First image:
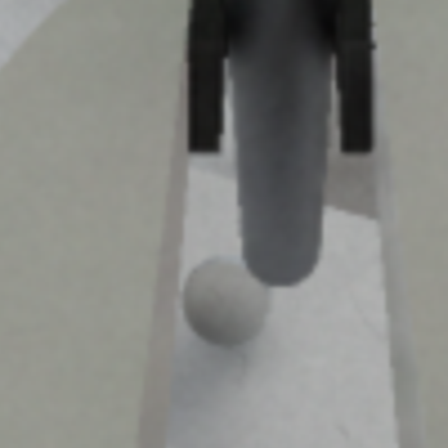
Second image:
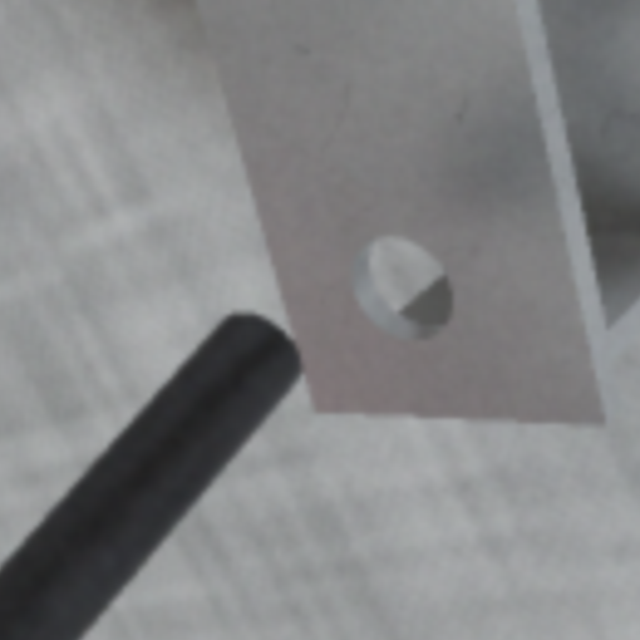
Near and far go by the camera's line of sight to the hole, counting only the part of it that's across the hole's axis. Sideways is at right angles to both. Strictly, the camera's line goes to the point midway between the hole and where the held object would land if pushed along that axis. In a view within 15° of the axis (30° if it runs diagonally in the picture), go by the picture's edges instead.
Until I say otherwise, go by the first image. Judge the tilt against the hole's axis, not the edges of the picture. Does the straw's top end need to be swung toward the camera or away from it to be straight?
The top end needs to be swung away from the camera.

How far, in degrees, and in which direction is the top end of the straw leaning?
7.0° to the left

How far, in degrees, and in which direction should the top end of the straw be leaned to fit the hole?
7.0° to the right

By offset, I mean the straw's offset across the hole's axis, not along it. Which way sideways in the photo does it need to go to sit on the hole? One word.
left

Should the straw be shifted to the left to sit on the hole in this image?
Yes

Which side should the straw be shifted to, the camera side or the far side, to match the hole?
The camera side, 2.1 mm.

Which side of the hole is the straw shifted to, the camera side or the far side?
The far side, 2.1 mm.
